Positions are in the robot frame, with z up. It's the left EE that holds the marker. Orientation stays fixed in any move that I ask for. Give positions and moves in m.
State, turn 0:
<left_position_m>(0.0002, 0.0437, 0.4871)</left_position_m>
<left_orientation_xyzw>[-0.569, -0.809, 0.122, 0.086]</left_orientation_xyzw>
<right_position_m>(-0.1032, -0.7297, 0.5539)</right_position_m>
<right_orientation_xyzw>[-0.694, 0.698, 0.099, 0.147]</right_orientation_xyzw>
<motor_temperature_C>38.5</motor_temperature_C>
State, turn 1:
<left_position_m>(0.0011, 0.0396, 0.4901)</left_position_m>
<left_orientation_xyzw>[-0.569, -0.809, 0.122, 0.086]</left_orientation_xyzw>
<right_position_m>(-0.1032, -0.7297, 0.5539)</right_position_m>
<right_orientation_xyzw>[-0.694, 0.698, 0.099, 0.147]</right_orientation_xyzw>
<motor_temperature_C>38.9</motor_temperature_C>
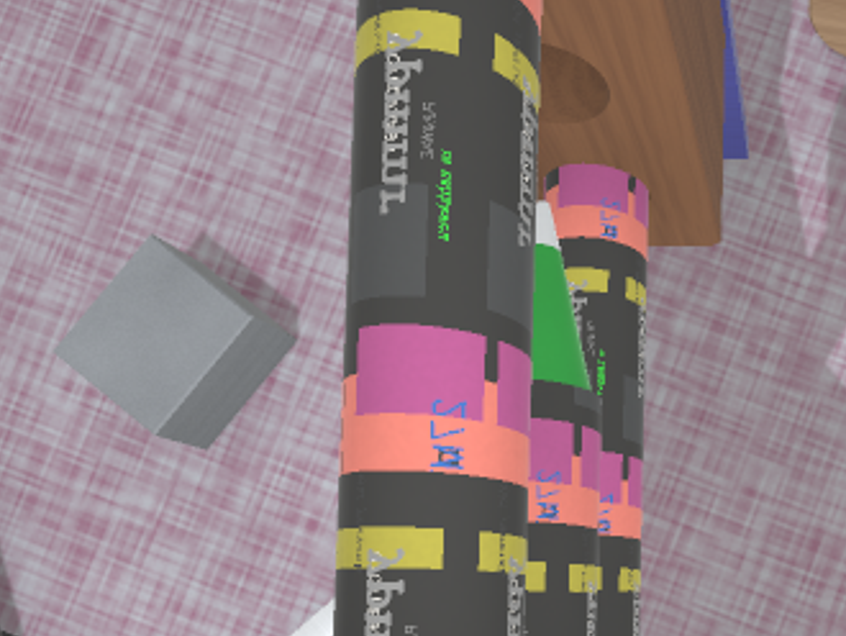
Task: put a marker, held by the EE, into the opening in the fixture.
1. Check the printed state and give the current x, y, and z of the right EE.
(-0.1032, -0.7297, 0.5539)
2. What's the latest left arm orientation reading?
[-0.569, -0.809, 0.122, 0.086]
